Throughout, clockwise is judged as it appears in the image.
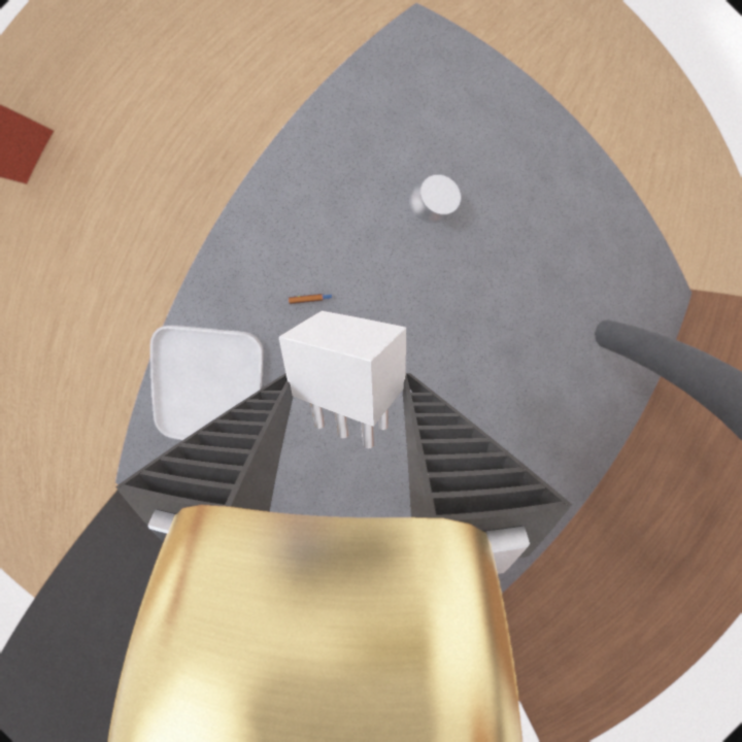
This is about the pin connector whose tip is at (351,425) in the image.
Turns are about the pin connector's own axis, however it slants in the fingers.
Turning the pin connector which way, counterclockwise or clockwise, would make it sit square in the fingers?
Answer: counterclockwise
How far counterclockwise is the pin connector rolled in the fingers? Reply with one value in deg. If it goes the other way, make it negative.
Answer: -29
